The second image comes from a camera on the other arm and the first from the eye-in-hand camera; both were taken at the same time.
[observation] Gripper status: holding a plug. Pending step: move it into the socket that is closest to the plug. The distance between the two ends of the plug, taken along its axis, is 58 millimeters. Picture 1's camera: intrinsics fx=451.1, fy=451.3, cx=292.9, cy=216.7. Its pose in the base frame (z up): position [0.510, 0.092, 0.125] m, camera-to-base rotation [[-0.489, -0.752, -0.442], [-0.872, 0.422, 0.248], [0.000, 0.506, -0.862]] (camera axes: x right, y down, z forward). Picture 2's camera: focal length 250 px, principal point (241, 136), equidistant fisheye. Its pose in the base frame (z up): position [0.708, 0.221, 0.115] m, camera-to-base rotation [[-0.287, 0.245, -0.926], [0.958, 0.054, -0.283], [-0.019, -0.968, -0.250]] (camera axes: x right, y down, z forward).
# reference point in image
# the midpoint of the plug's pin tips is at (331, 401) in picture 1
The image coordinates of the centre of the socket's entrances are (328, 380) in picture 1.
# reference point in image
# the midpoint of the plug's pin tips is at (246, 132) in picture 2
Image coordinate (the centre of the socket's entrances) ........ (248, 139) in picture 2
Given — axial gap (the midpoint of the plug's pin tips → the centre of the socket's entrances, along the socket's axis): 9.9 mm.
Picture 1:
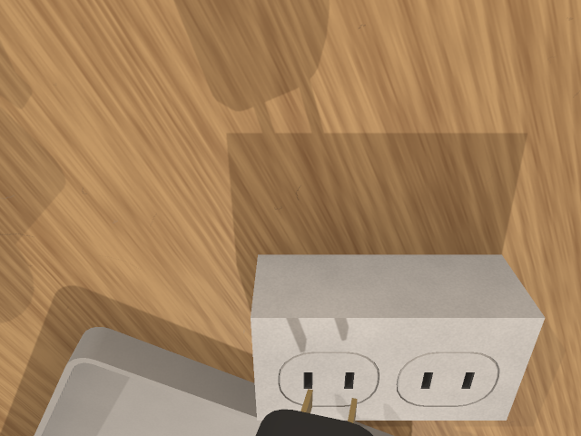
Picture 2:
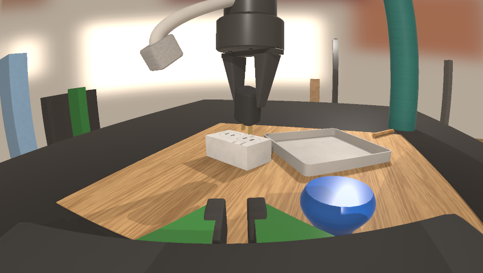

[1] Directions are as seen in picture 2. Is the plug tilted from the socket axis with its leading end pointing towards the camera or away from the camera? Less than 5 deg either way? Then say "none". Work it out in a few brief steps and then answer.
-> If it were straight, the plug would be seen about 77° from end-on
It's seen about 59° from end-on
Its rear end leans 77 - 59 = 18° towards the camera, so its leading end points away from the camera
Answer: Away

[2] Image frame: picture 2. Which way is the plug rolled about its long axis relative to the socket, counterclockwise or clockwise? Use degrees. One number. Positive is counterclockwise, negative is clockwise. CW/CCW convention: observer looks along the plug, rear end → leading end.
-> 0

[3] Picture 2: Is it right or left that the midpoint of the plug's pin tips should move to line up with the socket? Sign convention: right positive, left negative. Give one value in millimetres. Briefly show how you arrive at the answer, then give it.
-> Leading end at (246, 132), socket at (248, 139)
Gap along the axis ≈ 9.9 mm
Pushed straight in, it lands at (246, 139)
Its miss has a component of 1.8 px left
Scale that way ≈ 0.77 px/mm
Offset = 1.8 / 0.77 = 2.3 mm
Answer: 2.3

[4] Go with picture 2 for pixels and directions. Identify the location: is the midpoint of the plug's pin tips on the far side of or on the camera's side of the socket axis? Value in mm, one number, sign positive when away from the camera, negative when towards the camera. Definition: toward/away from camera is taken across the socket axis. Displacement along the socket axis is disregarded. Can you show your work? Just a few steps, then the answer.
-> Picture 2: leading end at (246, 132), socket at (248, 139)
Picture 1: leading end at (331, 401), socket at (328, 380)
Let g be the gap along the axis, d the offset away from picture 2's camera, and s the offset to the right in picture 2
s ≈ -2.3 mm
In picture 2 it looks 9.0 mm out along the axis: 0.97 g + 0.26 d = 9.0
In picture 1 it looks 0.4 mm across the axis (right is positive): 0.63 d - 0.77 s = 0.4
Solving: g = 9.9 mm, d = -2.2 mm
Answer: -2.2
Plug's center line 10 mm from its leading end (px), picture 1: (325, 428)
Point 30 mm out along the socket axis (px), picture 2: (248, 116)
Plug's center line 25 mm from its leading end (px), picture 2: (247, 114)
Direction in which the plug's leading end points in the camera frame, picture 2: [-0.03, 0.85, 0.53]
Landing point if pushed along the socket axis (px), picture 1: (329, 373)
